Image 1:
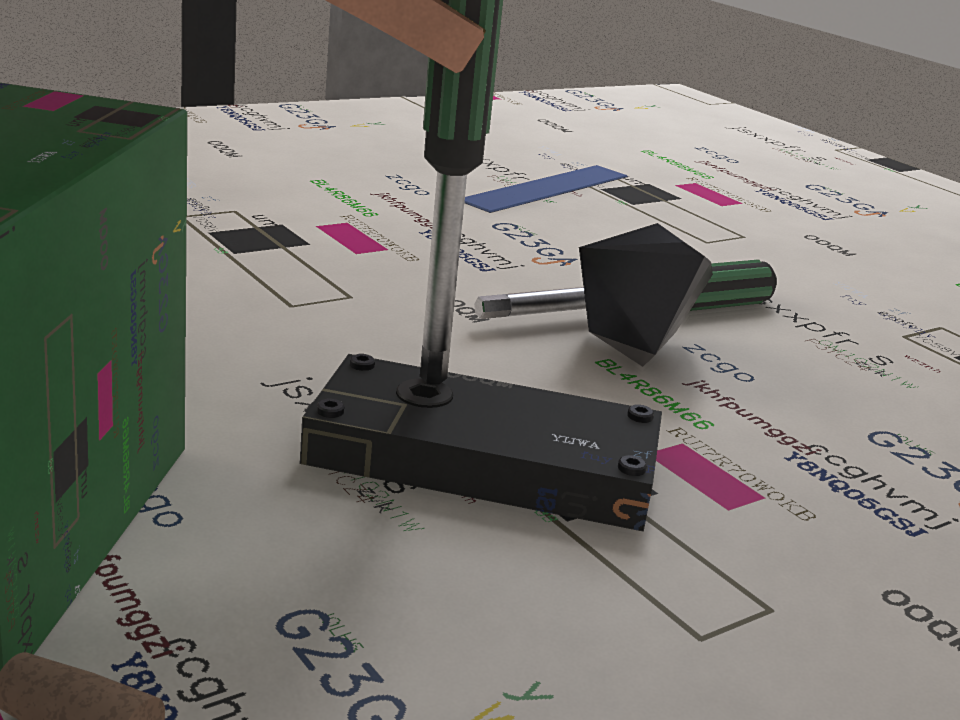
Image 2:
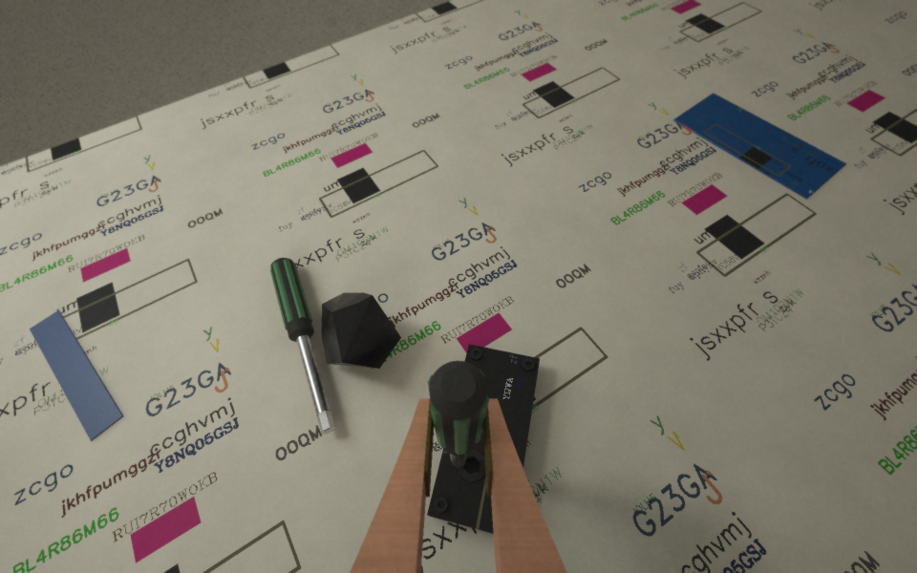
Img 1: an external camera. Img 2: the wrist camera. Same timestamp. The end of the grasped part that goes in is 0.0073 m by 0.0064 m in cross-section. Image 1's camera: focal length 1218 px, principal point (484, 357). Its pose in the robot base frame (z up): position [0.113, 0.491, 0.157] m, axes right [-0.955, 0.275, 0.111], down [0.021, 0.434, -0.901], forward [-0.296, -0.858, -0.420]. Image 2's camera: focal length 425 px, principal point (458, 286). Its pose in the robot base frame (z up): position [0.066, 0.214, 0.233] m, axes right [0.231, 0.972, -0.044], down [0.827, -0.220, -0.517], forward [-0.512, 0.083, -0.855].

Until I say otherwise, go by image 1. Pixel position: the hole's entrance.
(425, 390)

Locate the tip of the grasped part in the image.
(433, 378)

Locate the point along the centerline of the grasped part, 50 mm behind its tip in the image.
(449, 201)

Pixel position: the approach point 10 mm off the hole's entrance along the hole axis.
(428, 355)

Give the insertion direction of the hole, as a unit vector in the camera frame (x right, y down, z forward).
[-0.11, 0.90, 0.42]

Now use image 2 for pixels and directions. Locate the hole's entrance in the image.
(472, 465)

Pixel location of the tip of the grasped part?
(458, 460)

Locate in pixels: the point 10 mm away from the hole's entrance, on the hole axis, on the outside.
(471, 461)

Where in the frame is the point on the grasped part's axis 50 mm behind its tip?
(458, 440)

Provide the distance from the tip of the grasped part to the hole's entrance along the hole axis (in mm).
0.3 mm

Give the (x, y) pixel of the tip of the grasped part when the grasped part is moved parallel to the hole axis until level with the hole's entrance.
(458, 460)

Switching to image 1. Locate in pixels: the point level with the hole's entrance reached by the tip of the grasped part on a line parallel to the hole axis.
(433, 379)

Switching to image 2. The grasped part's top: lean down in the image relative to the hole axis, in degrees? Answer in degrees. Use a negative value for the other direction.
+1

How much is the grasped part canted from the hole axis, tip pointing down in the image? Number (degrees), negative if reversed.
-1

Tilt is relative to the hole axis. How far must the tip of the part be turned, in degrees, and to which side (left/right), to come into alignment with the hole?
3 degrees, right

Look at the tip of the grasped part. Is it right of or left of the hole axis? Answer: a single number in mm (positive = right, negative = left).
-6.6

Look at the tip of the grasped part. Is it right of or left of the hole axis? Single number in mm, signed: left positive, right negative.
+6.6

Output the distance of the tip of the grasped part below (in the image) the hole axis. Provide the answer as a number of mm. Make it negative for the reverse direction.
-2.2

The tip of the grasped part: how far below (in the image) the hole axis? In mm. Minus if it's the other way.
-2.2

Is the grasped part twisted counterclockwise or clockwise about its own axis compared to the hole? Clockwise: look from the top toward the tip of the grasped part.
Counterclockwise

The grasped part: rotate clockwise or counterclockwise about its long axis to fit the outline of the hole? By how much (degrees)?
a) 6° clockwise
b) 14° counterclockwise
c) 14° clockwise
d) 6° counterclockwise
c
